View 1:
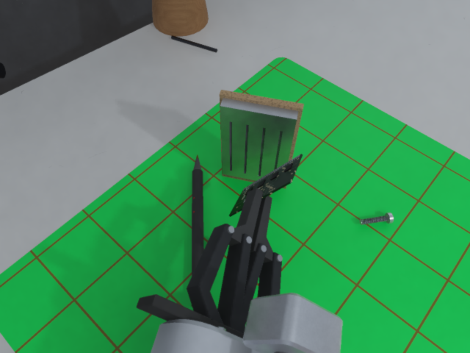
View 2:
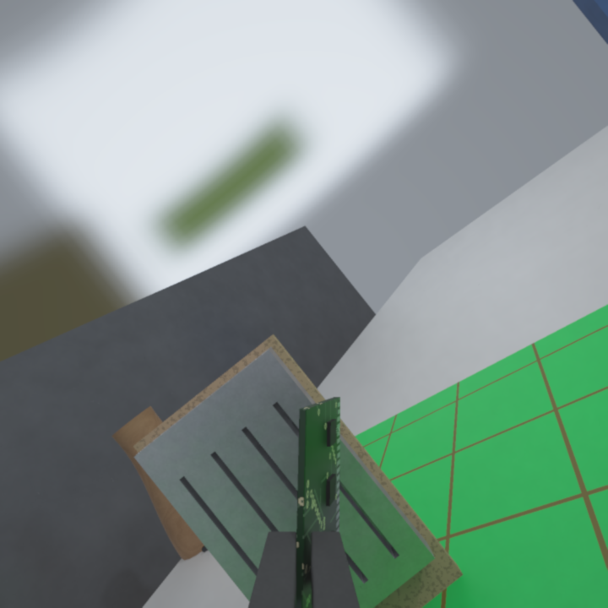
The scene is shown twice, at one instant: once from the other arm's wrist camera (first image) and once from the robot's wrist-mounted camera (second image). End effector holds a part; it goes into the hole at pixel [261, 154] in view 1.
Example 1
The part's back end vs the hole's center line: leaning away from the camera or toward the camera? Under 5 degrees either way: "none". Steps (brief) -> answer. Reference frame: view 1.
Leading end at (271, 172)
20 mm back along its center line: (264, 187)
If it were straight, that would be at (266, 193)
The difference has a component of 4.1 px toward the camera
At about 0.72 px/mm, that's 4.1 / 0.72 = 5.7 mm
Its back end leans asin(5.7 / 20) = 17° that way, so its leading end points away from the camera
Answer: toward

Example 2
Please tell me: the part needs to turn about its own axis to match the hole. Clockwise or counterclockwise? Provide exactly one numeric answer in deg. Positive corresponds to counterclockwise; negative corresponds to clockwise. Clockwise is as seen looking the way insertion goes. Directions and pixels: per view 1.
39

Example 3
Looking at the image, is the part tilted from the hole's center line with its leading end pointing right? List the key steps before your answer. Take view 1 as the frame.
Leading end at (271, 172)
20 mm back along its center line: (264, 187)
If it were straight, that would be at (266, 193)
The difference has a component of 4.0 px left
At about 1.34 px/mm, that's 4.0 / 1.34 = 3.0 mm
Its back end leans asin(3.0 / 20) = 9° that way, so its leading end points right
Answer: yes

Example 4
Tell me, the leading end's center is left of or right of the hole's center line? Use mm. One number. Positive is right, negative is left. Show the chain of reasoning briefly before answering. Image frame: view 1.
Leading end at (271, 172), hole at (261, 154)
Gap along the axis ≈ 15.7 mm
Pushed straight in, it lands at (274, 157)
Its miss has a component of 13.6 px right
Scale that way ≈ 1.24 px/mm
Offset = 13.6 / 1.24 = 11.0 mm
Answer: 11.0
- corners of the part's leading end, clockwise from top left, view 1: (244, 187), (300, 154), (301, 155), (245, 189)
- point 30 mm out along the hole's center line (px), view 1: (254, 184)
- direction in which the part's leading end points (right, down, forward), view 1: [0.35, -0.57, 0.75]
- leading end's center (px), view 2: (336, 510)
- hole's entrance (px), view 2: (304, 505)
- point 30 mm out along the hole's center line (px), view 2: (305, 566)
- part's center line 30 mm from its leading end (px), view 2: (307, 559)
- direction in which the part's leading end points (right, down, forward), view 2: [0.29, 0.15, 0.95]
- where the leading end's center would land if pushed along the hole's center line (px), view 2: (332, 485)

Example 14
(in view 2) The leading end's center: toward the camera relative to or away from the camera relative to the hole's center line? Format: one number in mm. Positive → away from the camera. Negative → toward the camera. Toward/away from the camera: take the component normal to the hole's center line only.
-5.6

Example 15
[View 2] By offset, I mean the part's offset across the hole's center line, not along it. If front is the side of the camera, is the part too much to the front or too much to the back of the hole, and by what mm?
Too much to the front, 5.6 mm.
